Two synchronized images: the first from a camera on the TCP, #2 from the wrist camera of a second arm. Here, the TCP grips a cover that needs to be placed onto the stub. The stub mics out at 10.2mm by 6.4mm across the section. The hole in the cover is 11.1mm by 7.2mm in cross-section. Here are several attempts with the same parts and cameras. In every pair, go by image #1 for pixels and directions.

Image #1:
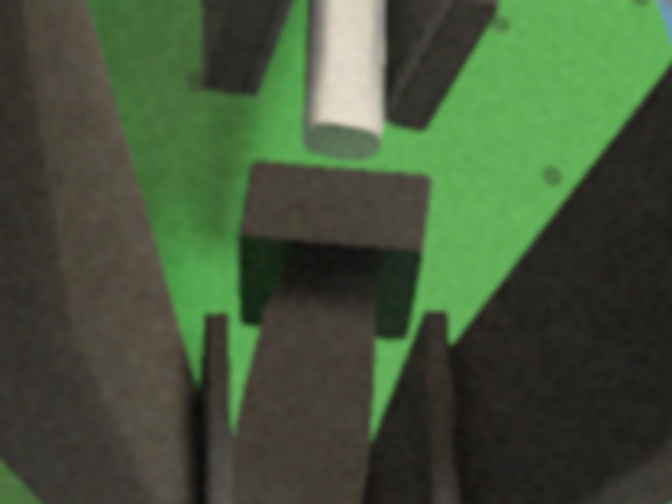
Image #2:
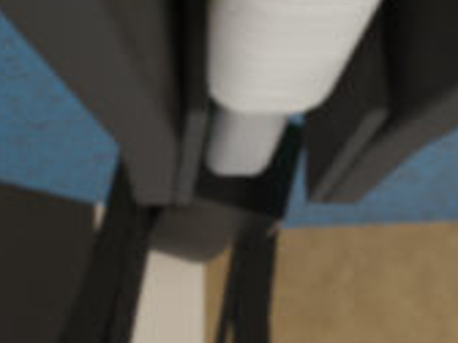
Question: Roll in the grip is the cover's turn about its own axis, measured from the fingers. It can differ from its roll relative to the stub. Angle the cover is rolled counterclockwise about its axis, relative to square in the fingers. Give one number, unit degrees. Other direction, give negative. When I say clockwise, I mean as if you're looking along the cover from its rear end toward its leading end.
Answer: +4
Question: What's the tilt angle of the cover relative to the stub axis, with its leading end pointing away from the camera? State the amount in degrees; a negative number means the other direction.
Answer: +4
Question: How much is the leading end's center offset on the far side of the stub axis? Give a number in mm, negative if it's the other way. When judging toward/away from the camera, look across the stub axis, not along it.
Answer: +3
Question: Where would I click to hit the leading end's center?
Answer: (337, 216)

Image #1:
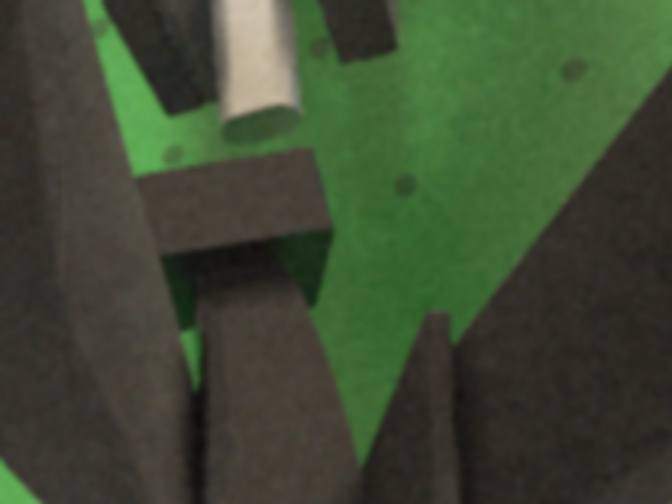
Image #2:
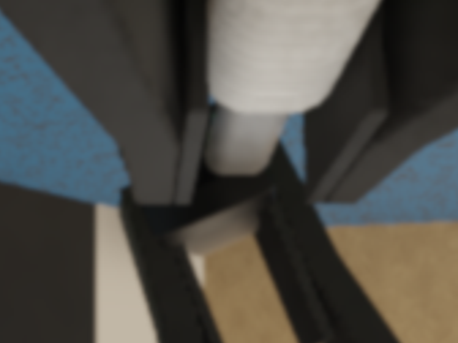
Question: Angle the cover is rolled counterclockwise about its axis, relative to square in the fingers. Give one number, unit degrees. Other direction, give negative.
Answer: -1
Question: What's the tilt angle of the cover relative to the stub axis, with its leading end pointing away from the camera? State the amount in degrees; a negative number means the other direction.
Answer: +1
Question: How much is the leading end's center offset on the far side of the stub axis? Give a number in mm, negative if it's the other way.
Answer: +2
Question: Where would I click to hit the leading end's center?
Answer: (219, 206)

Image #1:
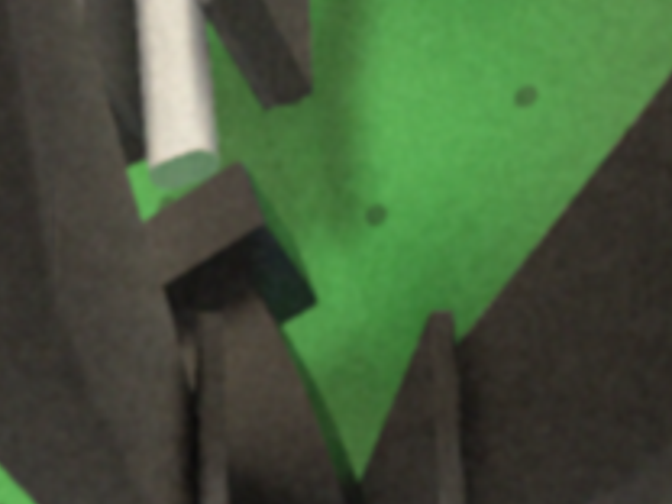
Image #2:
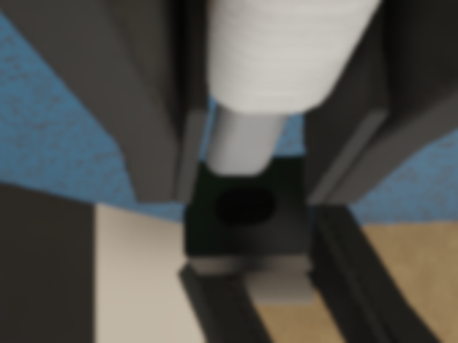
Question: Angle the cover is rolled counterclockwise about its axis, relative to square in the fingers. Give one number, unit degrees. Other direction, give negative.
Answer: +30
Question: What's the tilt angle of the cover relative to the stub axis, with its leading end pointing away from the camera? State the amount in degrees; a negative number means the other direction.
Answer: +10
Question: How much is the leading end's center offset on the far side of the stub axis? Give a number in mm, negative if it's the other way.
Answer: -5
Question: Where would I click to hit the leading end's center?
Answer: (196, 246)

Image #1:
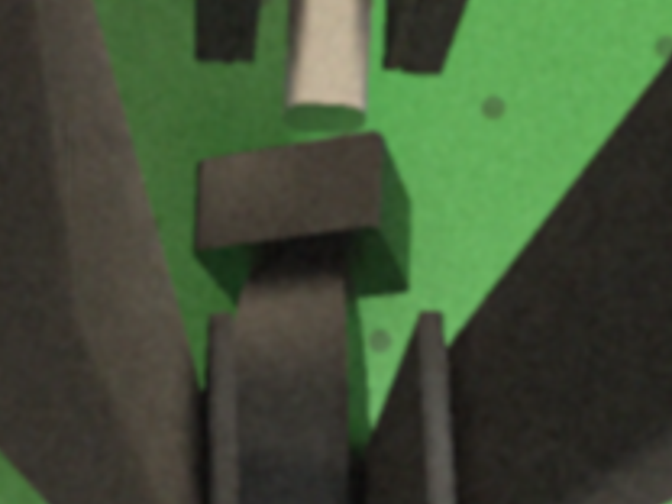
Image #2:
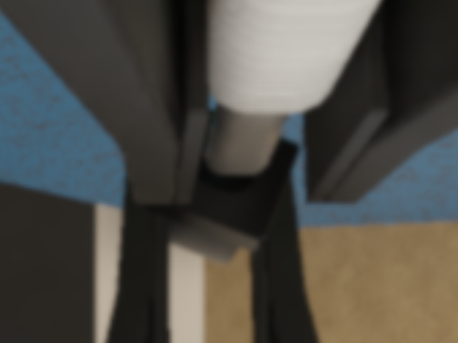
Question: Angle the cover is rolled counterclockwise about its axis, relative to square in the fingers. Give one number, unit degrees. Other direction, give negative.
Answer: +23
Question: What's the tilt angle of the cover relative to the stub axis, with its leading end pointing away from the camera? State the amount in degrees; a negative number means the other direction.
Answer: 0
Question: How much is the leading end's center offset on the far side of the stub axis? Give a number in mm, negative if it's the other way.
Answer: 0
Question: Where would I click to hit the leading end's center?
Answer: (306, 182)
